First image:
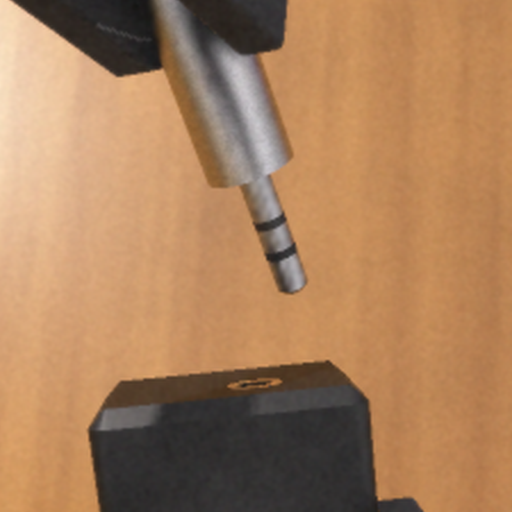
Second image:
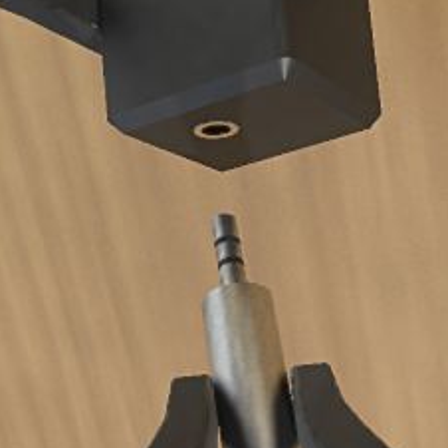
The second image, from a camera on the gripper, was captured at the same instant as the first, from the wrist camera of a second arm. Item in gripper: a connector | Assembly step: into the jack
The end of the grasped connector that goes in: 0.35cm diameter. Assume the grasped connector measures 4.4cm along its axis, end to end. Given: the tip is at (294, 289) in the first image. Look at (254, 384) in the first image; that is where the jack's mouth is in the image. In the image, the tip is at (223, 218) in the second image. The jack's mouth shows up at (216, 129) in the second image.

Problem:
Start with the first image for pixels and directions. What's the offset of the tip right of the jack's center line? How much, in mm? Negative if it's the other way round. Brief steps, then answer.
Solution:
Tip at (294, 289), jack at (254, 384)
Gap along the axis ≈ 8.9 mm
Pushed straight in, it lands at (302, 369)
Its miss has a component of 49.0 px right
Scale that way ≈ 9.23 px/mm
Offset = 49.0 / 9.23 = 5.3 mm
So: +5.3
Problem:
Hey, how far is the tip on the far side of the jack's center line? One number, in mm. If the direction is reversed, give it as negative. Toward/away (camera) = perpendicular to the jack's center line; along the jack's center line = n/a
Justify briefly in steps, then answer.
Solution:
The first image: tip at (294, 289), jack at (254, 384)
The second image: tip at (223, 218), jack at (216, 129)
Let g be the gap along the axis, d the offset away from the first image's camera, and s the offset to the right in the first image
s ≈ 5.3 mm
In the first image it looks 9.9 mm out along the axis: 0.99 g + 0.13 d = 9.9
In the second image it looks -0.2 mm across the axis (right is positive): 0.52 d - 0.86 s = -0.2
Solving: g = 8.9 mm, d = 8.4 mm
So: +8.4
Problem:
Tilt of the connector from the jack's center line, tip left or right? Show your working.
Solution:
Tip at (294, 289)
20 mm back along its center line: (230, 111)
If it were straight, that would be at (276, 97)
The difference has a component of 47.4 px left
At about 9.7 px/mm, that's 47.4 / 9.7 = 4.9 mm
Its tail end leans asin(4.9 / 20) = 14° that way, so its tip points right
So: Right
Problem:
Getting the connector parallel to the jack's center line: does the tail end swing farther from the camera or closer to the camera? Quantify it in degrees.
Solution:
Farther, 18°
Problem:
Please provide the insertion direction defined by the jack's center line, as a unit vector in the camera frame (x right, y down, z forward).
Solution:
[0.09, 0.96, 0.26]
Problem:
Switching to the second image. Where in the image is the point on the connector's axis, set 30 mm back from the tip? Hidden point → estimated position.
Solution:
(255, 410)
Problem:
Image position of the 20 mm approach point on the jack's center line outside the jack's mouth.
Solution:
(230, 282)
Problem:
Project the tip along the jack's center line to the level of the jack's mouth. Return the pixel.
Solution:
(217, 156)
